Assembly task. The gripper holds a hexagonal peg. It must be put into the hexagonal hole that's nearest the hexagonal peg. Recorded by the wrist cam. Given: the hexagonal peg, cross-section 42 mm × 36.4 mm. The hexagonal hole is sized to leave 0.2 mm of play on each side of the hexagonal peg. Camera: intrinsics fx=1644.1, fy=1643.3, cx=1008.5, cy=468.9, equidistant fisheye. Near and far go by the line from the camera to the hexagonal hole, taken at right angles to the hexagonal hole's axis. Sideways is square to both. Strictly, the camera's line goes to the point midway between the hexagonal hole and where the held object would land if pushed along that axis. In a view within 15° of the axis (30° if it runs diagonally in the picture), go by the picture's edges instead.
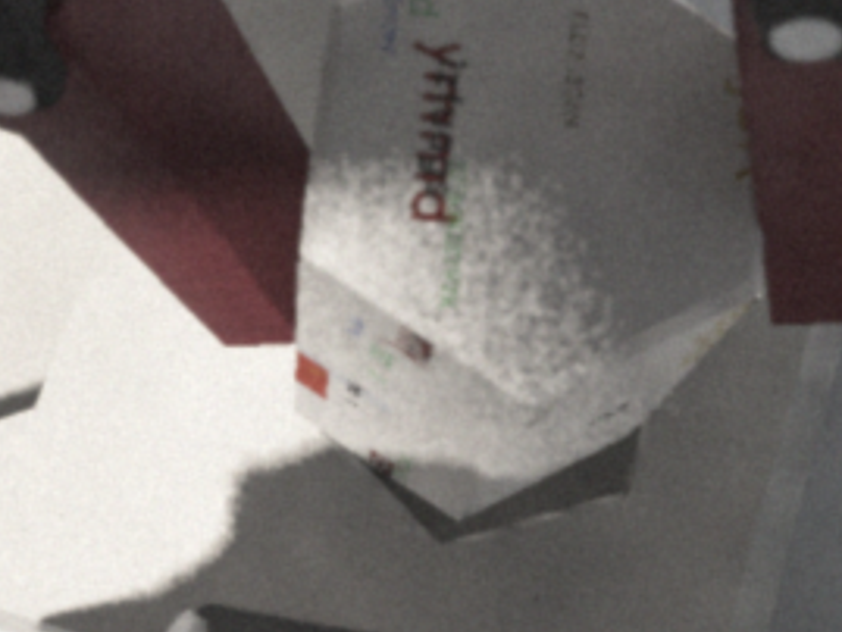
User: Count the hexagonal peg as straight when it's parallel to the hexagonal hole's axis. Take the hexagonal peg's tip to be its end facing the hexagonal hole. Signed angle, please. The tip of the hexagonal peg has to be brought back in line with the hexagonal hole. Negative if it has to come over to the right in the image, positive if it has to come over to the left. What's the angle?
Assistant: -13.5°
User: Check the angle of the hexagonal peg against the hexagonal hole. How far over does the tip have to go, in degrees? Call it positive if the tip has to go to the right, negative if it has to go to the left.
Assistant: +13.5°
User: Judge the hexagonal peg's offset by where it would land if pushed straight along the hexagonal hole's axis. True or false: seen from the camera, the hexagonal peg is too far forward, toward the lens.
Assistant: False
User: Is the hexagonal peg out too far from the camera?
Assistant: Yes
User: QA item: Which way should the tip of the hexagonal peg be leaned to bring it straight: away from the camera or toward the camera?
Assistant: The tip should be leaned 16.3° toward the camera.
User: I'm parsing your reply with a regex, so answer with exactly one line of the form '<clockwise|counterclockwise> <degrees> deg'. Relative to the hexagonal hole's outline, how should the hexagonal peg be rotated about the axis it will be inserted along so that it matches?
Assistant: clockwise 15.2 deg
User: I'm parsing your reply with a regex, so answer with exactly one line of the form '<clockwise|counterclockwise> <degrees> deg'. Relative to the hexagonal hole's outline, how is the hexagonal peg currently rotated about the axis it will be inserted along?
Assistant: counterclockwise 15.2 deg
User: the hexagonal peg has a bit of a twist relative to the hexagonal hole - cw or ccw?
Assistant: ccw
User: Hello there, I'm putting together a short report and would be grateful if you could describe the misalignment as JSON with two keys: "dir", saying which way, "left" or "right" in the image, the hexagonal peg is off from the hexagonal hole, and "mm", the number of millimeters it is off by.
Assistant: {"dir": "left", "mm": 0.8}
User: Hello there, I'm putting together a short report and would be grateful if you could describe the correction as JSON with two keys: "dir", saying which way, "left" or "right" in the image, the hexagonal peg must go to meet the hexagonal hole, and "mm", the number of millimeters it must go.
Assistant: {"dir": "right", "mm": 0.8}
